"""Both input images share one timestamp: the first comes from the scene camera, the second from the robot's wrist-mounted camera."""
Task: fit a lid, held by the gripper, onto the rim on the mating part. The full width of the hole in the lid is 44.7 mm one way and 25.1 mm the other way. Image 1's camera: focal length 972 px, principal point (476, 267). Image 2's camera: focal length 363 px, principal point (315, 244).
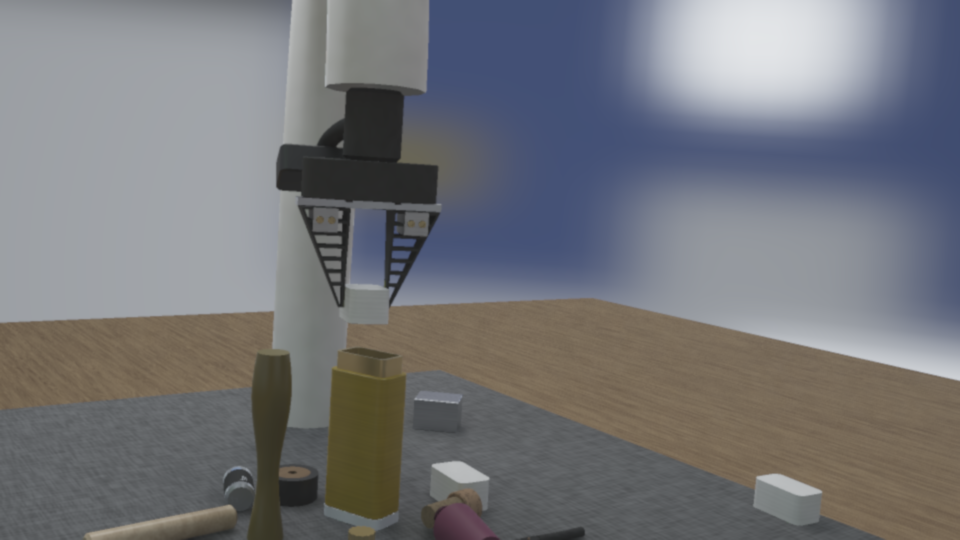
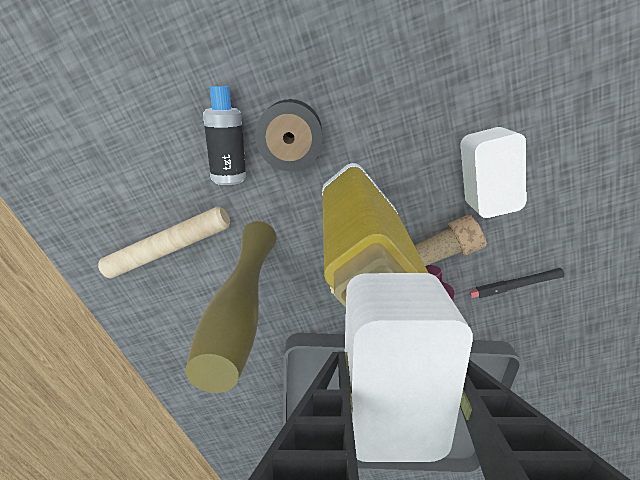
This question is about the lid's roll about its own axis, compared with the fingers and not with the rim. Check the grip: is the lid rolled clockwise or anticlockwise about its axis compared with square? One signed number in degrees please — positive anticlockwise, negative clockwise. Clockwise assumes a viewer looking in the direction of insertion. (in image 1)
0

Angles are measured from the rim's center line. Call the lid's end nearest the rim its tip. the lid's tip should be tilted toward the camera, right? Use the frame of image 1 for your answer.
no

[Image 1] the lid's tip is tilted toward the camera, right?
yes

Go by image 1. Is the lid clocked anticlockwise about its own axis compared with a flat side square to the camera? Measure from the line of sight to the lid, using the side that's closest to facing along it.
Yes

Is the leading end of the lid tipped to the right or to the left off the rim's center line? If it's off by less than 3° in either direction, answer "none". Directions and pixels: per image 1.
none

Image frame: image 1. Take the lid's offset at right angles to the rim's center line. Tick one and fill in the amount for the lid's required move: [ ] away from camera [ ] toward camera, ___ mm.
Toward camera, 4.8 mm

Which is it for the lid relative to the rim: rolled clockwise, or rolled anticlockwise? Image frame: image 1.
Clockwise

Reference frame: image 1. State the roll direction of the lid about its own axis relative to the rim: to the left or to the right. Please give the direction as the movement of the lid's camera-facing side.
Left
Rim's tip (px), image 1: (370, 353)
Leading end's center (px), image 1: (363, 320)
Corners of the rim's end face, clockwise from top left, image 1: (335, 350), (357, 346), (404, 355), (384, 360)
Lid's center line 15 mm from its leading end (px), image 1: (364, 299)
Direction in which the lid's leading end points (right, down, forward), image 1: [-0.05, 1.00, 0.05]
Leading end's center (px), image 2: (389, 339)
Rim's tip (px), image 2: (391, 311)
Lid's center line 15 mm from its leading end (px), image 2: (399, 373)
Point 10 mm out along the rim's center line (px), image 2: (396, 328)
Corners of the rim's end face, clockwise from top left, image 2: (330, 292), (382, 254), (449, 329), (398, 359)
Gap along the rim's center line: 22.4 mm
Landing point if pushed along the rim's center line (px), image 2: (378, 298)
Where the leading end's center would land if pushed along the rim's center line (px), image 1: (361, 351)
